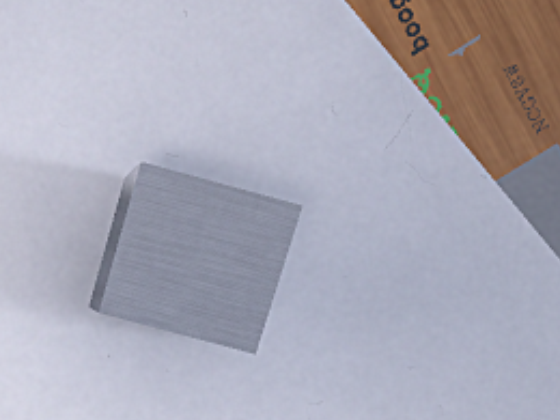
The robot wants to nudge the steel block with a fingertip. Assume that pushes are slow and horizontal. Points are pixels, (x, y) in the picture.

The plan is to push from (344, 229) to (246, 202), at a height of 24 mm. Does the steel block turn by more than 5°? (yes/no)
yes
